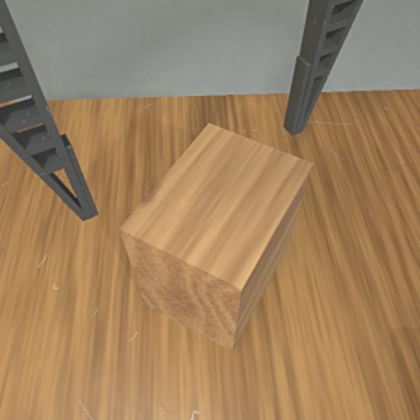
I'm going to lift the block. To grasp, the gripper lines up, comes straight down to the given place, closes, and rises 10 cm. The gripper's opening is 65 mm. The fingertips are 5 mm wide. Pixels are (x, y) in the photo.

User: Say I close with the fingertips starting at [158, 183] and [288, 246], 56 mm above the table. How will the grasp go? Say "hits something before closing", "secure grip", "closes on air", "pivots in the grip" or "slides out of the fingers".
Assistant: secure grip
